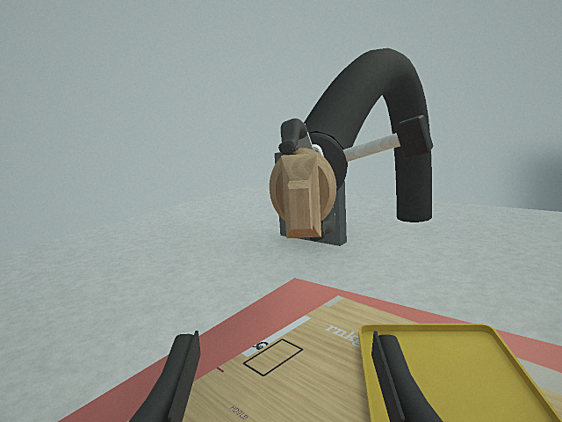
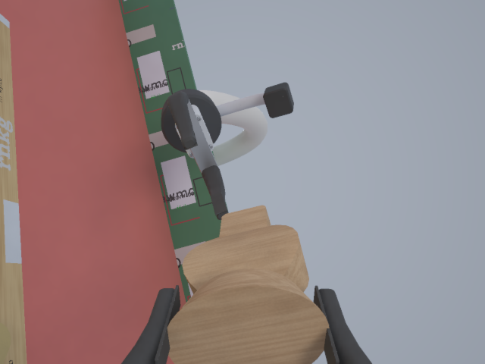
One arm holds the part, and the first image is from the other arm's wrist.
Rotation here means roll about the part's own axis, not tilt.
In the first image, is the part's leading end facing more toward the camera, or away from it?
Toward
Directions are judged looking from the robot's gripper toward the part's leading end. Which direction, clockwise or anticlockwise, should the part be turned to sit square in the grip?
Clockwise
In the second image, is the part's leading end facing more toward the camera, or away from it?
Away
